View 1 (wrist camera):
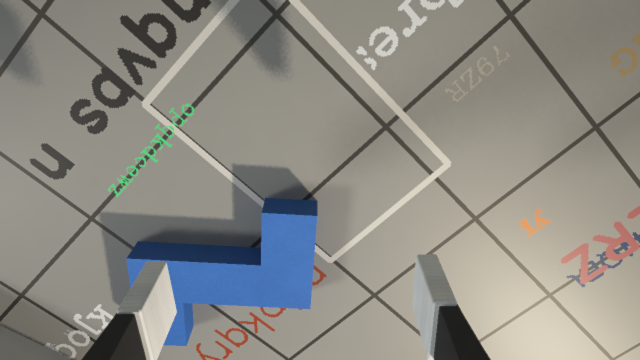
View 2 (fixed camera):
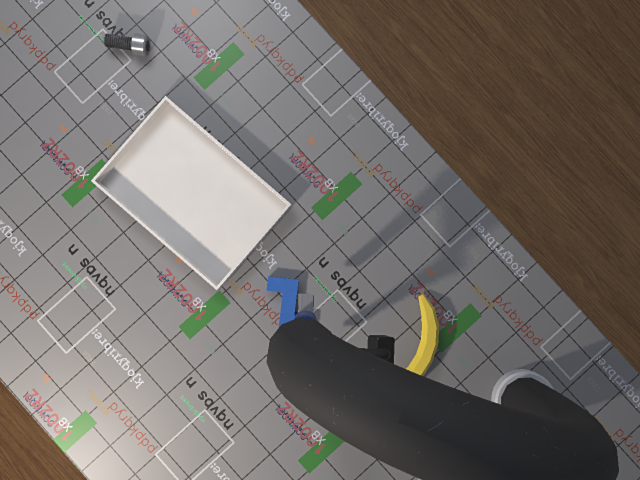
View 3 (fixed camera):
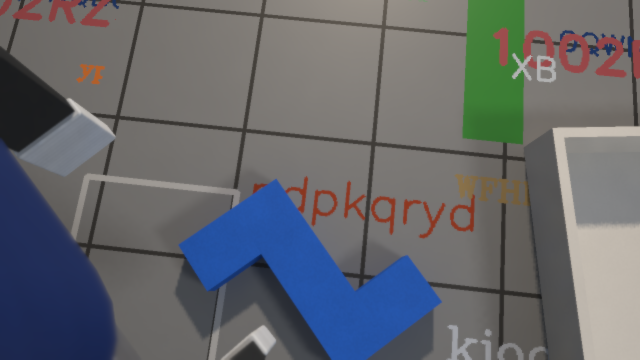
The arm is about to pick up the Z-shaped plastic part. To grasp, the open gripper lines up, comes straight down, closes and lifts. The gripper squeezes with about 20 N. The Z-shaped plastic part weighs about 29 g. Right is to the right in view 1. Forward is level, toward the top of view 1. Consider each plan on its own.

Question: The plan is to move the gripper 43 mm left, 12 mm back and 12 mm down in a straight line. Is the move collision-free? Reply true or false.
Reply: true

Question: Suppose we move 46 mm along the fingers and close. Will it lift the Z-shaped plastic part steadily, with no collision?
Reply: Yes

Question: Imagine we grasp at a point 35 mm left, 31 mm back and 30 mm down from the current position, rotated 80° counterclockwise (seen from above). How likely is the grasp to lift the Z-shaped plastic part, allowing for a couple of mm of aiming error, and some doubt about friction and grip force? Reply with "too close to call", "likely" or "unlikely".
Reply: unlikely

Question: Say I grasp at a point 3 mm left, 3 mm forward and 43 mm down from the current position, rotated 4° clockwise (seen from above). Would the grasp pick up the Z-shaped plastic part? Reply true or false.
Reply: true

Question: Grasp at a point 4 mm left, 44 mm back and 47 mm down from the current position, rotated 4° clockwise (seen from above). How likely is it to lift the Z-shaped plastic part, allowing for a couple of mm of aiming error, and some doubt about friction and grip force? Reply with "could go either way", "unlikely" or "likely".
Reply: unlikely

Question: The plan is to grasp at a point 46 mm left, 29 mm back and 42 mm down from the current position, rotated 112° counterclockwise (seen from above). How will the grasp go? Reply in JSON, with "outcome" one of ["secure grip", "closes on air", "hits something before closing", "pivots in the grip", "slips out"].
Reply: {"outcome": "secure grip"}

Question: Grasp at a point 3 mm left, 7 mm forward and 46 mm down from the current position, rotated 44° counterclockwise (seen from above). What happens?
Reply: A finger hits the Z-shaped plastic part on the way in.

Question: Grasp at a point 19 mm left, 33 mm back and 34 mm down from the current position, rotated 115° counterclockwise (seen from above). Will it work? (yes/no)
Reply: no

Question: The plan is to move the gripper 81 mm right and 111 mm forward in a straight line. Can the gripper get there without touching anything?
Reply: Yes
